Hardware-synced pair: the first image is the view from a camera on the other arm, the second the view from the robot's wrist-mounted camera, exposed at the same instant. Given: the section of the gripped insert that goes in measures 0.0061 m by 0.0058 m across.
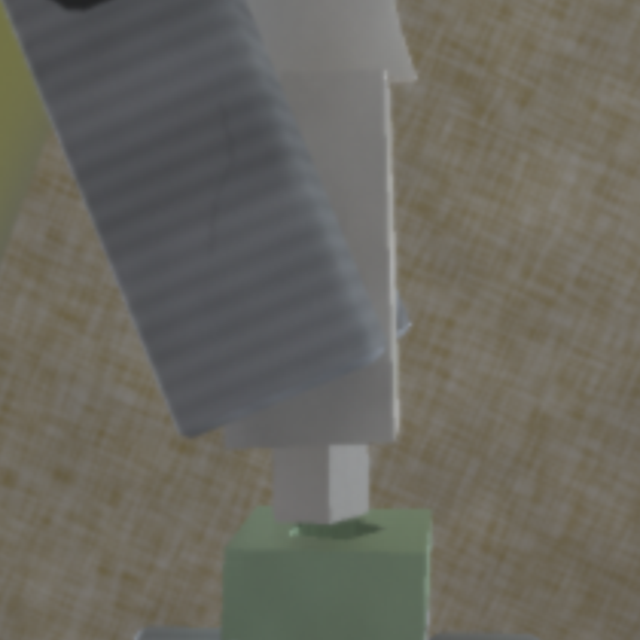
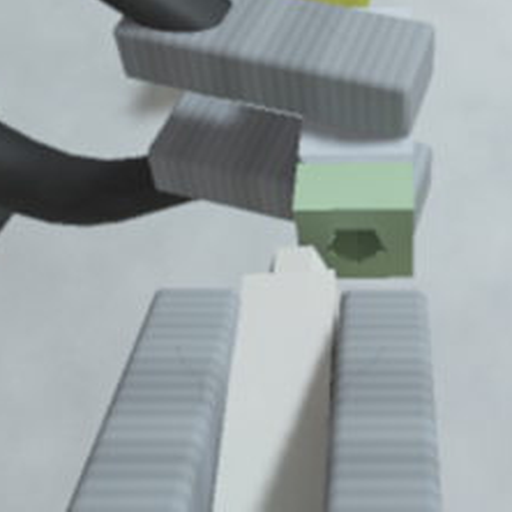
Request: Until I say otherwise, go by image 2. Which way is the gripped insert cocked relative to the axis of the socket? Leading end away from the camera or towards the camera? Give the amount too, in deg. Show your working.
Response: If it were straight, the gripped insert would be seen about 57° from end-on
It's seen about 54° from end-on
Its back end leans 57 - 54 = 3° towards the camera, so its leading end points away from the camera
Final answer: away, 3 degrees

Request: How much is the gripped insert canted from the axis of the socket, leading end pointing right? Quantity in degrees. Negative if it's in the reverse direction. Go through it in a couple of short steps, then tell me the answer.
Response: Leading end at (296, 261)
20 mm back along its center line: (282, 456)
If it were straight, that would be at (277, 462)
The difference has a component of 4.8 px right
At about 11.47 px/mm, that's 4.8 / 11.47 = 0.4 mm
Its back end leans asin(0.4 / 20) = 1° that way, so its leading end points left
Final answer: -1
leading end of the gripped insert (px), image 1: (318, 515)
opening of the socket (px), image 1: (335, 527)
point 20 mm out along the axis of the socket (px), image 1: (344, 235)
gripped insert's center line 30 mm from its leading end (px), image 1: (307, 45)
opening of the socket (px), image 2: (355, 245)
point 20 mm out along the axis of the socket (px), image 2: (348, 437)
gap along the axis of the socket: 2.2 mm
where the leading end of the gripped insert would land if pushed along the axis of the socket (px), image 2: (298, 243)
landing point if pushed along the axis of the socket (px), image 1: (317, 550)
